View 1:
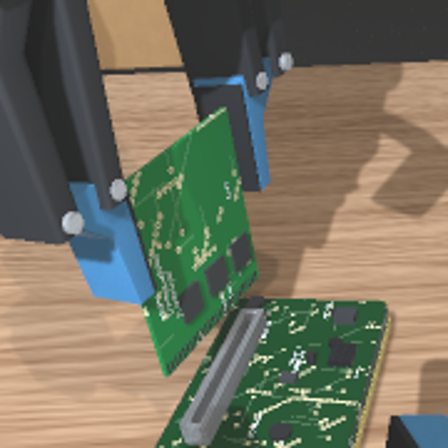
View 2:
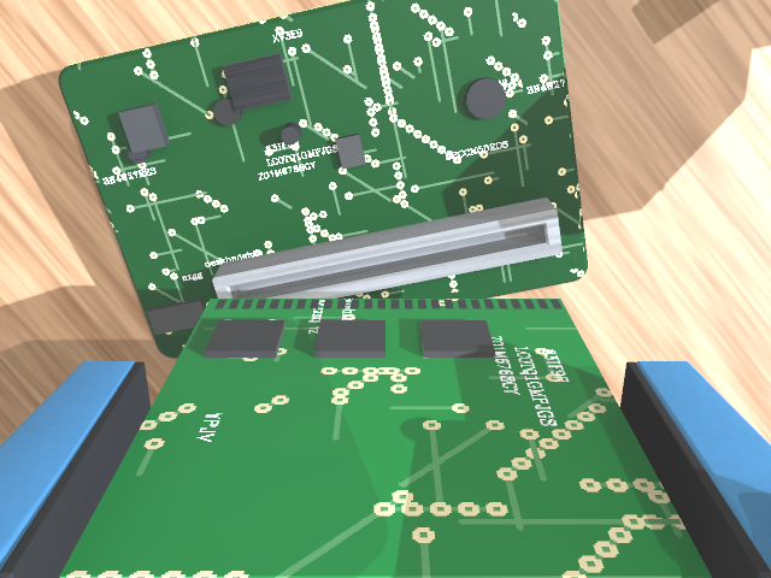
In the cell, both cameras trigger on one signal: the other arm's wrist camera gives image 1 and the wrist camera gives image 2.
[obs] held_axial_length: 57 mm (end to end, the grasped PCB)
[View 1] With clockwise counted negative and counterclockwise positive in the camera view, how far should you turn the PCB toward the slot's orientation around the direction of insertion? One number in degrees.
+12°

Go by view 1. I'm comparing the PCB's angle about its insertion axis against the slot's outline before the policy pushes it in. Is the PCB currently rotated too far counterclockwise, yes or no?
No.
